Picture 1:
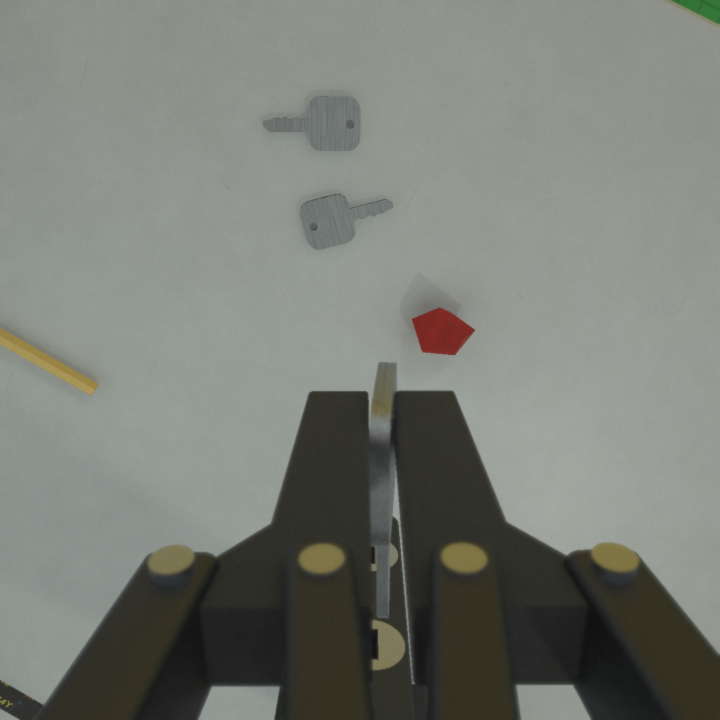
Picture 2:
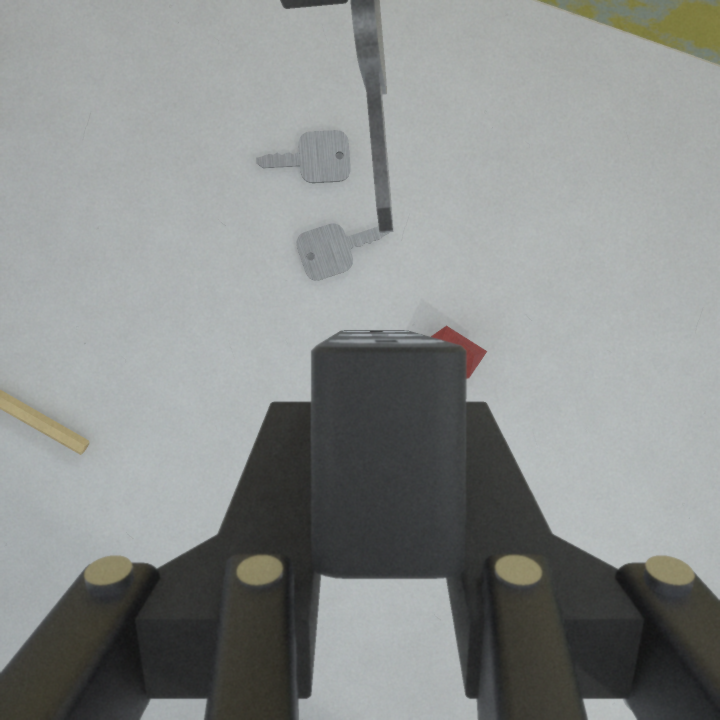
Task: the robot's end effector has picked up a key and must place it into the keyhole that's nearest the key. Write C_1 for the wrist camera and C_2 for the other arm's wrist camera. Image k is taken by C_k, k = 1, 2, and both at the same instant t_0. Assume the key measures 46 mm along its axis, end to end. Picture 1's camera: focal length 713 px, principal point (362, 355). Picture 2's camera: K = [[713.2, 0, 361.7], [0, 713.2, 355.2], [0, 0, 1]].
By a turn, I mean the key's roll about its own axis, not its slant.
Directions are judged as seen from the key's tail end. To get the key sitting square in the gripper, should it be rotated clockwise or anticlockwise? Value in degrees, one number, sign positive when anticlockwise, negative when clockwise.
5
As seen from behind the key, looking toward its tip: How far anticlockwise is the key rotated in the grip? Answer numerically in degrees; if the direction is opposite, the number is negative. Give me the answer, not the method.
-5
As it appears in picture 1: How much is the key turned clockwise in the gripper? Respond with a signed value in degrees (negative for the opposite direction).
5
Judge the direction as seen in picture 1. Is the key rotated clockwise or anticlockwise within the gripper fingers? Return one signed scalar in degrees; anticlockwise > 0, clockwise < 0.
-5
